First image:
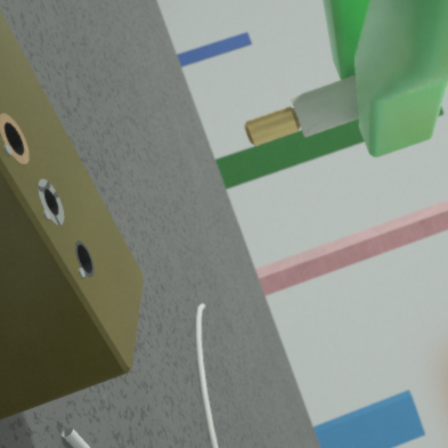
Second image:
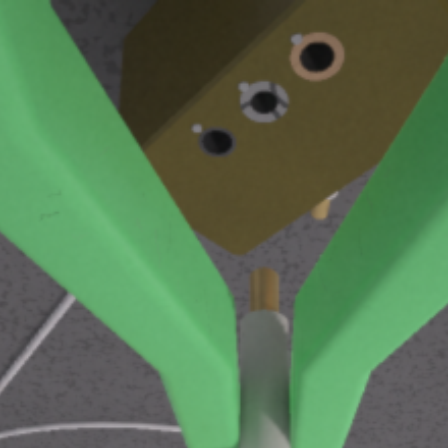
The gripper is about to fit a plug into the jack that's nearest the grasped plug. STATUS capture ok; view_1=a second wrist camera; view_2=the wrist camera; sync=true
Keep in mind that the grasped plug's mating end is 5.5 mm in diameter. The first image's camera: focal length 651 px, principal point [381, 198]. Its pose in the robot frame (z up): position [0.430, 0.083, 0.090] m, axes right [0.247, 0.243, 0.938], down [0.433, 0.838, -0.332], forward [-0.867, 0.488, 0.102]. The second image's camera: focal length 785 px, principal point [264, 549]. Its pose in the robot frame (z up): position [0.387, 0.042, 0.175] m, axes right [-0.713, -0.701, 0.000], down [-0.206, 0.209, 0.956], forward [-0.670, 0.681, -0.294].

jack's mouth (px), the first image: [51, 202]
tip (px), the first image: [247, 134]
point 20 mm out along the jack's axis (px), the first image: [147, 169]
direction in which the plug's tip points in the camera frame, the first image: [-0.94, 0.34, -0.09]
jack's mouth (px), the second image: [264, 102]
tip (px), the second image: [263, 273]
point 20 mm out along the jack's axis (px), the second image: [264, 182]
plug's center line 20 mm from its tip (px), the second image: [264, 367]
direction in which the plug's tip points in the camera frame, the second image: [-0.01, -0.95, 0.31]
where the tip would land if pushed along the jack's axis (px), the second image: [263, 99]
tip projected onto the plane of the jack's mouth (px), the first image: [49, 201]

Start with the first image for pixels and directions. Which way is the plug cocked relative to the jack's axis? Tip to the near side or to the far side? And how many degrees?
1° to the far side

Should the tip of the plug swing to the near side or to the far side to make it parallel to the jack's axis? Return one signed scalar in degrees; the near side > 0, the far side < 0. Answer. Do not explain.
1

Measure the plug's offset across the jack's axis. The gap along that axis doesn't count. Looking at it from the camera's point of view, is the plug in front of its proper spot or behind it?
front

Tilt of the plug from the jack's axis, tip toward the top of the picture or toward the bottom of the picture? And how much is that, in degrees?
1° down

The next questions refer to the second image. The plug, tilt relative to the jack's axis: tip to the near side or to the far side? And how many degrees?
1° to the far side
